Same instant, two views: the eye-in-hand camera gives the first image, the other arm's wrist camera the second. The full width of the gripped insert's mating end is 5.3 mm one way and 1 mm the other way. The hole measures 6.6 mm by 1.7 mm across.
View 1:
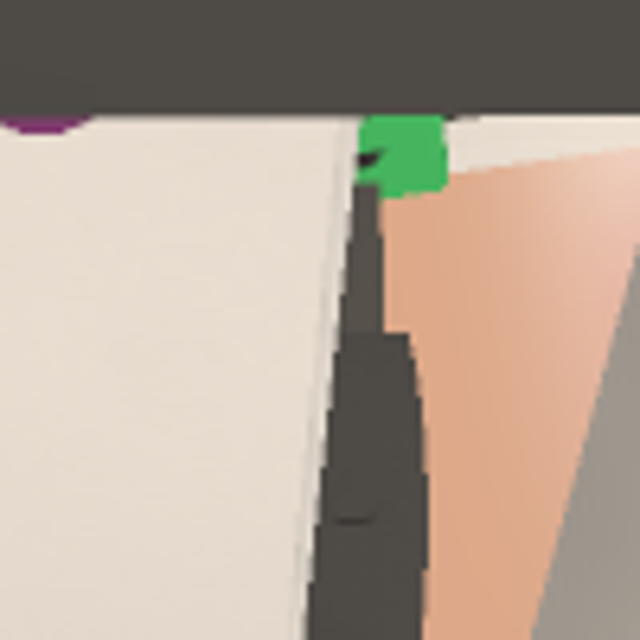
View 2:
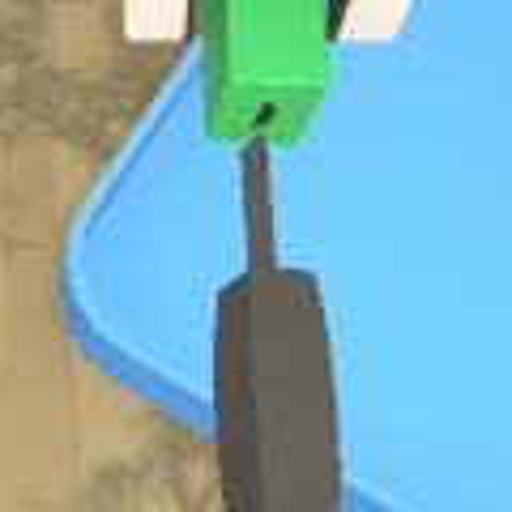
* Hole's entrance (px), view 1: (343, 164)
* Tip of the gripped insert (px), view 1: (343, 185)
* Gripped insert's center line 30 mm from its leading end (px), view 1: (350, 562)
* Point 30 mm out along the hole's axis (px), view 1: (365, 525)
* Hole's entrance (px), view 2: (265, 115)
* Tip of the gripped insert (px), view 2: (254, 141)
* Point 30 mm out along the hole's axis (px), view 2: (280, 413)
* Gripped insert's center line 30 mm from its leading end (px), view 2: (277, 446)
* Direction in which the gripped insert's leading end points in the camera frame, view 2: [-0.05, -0.95, 0.31]
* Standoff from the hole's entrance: 3 mm
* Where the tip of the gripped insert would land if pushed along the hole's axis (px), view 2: (253, 114)
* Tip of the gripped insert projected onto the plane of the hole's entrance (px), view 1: (341, 152)

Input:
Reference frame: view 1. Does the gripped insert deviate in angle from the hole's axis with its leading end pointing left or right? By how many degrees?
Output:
Right, 2 degrees

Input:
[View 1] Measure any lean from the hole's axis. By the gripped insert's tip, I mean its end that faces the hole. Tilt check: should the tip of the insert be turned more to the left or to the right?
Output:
left

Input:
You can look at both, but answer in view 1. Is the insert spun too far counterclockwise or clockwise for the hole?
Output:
Clockwise

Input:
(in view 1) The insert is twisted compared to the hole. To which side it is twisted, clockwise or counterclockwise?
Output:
Clockwise

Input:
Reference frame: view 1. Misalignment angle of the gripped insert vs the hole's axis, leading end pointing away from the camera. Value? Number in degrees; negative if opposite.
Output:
-2

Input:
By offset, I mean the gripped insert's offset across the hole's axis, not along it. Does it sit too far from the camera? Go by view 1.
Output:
No.

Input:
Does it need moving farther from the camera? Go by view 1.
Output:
Yes.
